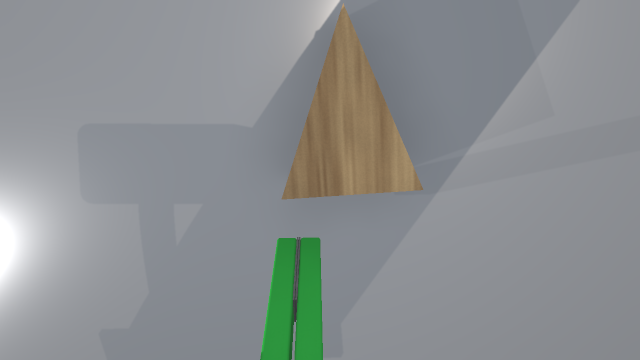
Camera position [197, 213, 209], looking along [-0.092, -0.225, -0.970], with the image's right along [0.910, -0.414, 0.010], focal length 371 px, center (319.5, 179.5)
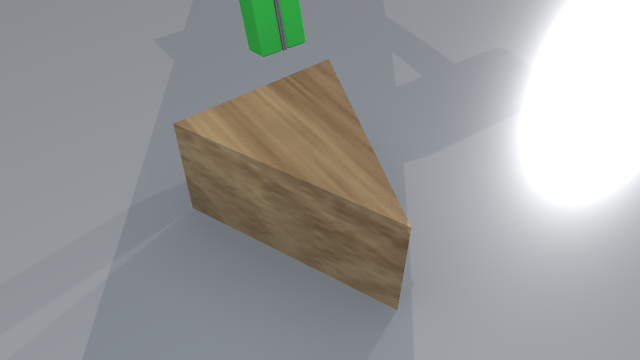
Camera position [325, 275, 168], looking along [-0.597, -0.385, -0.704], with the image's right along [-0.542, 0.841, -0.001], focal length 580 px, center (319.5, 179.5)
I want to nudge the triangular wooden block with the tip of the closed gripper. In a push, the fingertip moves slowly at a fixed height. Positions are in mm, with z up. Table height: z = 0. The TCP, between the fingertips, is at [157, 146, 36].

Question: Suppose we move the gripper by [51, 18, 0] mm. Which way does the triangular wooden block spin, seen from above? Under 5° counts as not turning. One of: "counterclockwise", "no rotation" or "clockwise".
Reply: counterclockwise

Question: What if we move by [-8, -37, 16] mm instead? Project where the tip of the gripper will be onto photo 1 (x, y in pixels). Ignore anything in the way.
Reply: [315, 331]

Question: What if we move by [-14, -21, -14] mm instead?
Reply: [293, 277]

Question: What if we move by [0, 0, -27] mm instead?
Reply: [301, 227]

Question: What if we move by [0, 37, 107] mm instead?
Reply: [195, 319]
